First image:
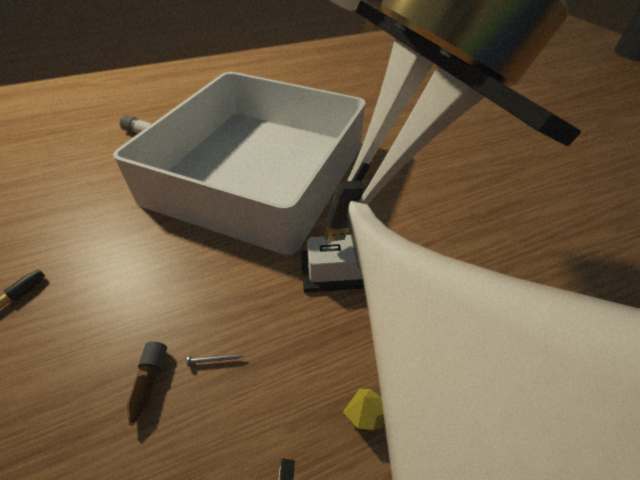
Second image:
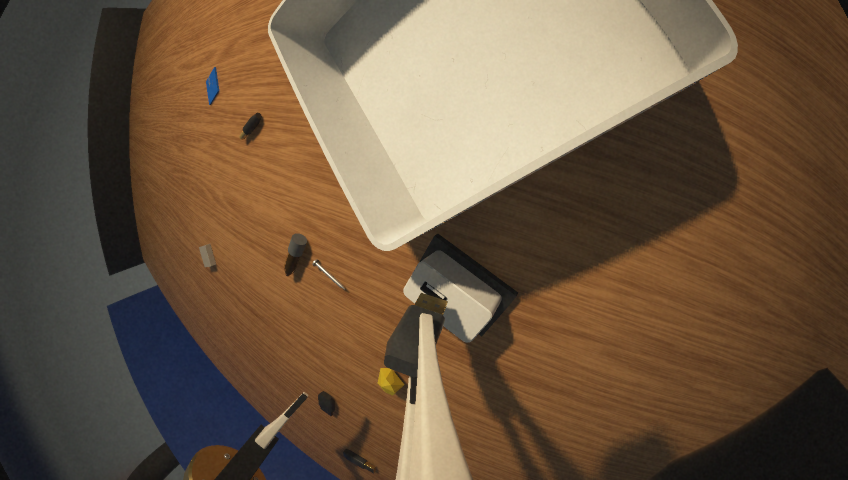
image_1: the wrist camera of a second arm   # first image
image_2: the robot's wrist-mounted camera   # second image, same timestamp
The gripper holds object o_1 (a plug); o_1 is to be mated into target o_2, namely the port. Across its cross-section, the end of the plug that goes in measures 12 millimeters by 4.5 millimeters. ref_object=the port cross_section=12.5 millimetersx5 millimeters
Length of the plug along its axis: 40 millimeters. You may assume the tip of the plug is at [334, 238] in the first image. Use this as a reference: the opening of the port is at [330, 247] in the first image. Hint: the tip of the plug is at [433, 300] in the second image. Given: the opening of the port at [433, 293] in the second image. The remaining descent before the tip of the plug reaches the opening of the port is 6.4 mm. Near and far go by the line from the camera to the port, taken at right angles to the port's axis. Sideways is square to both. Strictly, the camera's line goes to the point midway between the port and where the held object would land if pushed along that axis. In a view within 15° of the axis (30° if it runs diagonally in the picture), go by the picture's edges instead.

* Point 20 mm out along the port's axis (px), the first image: [331, 224]
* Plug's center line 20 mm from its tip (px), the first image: [343, 213]
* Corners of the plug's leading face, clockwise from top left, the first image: [323, 237], [341, 234], [344, 240], [326, 242]
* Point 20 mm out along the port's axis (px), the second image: [411, 314]
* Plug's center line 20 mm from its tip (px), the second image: [419, 329]
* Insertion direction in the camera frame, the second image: [0.46, -0.26, 0.85]
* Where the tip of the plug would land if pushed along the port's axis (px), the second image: [439, 294]
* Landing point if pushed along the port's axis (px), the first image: [334, 245]

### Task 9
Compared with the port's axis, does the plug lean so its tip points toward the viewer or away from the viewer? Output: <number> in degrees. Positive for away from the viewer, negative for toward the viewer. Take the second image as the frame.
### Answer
3

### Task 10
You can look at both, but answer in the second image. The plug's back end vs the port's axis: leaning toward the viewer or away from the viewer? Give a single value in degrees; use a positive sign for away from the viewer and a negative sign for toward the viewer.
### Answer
-3

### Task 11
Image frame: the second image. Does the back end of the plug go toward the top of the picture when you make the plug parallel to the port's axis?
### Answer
Yes

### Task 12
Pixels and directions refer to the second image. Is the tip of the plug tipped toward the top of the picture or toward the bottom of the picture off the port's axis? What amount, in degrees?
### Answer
11° up

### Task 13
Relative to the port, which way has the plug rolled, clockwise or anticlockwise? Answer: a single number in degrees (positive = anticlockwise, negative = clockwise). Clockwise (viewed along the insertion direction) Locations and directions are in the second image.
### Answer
15

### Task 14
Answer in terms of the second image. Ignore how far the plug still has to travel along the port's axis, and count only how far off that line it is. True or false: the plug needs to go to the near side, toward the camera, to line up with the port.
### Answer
False

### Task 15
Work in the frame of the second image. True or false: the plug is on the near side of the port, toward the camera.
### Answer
True

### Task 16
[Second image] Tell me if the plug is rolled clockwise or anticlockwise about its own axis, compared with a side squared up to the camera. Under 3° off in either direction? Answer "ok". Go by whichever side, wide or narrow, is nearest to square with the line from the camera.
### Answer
Anticlockwise
